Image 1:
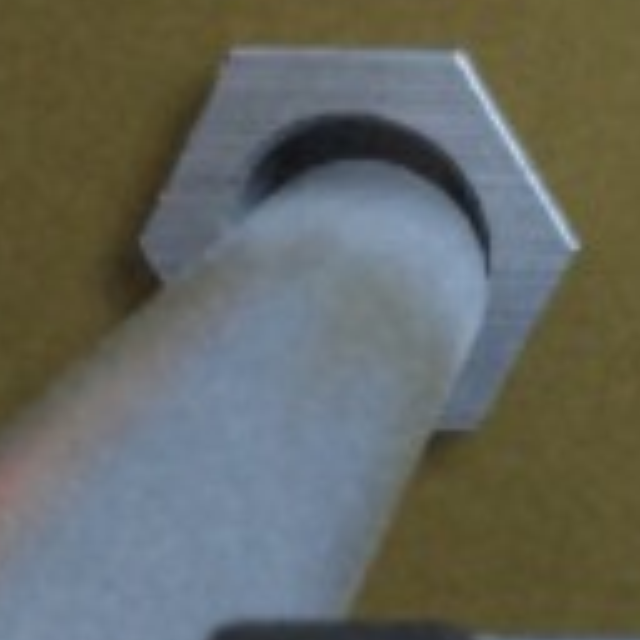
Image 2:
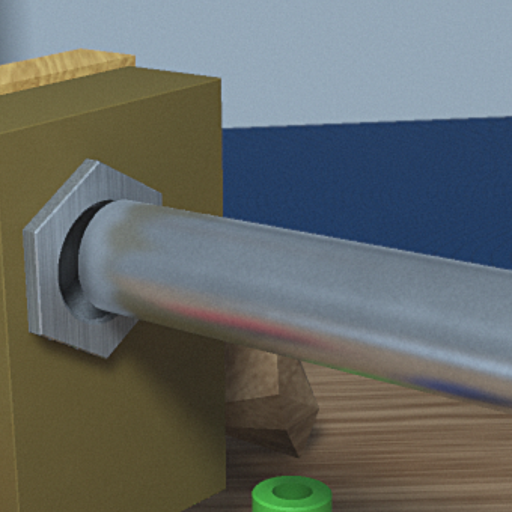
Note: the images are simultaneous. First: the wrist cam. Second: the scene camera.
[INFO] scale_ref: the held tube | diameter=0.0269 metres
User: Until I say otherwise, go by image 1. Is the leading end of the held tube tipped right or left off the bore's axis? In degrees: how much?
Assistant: left, 1°
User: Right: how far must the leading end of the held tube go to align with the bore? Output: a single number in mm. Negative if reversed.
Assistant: -1.2
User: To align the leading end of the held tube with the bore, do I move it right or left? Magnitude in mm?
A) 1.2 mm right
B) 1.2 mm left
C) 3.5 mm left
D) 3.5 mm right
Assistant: B
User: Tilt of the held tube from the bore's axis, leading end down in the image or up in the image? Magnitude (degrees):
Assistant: 0°
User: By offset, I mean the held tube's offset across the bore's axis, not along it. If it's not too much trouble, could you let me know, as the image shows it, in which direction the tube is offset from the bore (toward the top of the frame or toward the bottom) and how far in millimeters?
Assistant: Toward the bottom of the frame, 3.2 mm
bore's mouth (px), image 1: [356, 248]
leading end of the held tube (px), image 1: [365, 281]
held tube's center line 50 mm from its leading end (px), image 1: [271, 406]
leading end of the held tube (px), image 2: [118, 255]
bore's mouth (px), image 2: [103, 262]
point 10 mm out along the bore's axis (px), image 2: [133, 270]
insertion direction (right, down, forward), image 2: [-0.70, -0.24, 0.67]
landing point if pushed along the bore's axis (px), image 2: [112, 254]
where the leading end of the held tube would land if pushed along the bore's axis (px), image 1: [369, 277]
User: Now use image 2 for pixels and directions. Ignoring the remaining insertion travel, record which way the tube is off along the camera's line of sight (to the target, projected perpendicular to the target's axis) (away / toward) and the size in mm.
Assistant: Away, 2.5 mm
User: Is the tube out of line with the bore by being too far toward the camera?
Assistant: No
